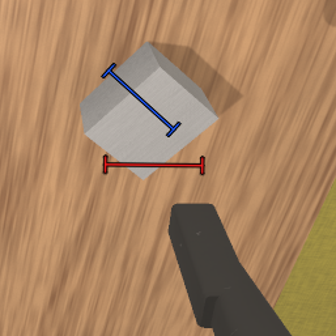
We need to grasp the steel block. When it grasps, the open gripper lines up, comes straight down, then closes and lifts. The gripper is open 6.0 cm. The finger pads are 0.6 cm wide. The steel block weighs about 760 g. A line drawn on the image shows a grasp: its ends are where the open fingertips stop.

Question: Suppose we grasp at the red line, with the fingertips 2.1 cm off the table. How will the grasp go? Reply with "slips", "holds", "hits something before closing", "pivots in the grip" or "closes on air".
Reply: slips
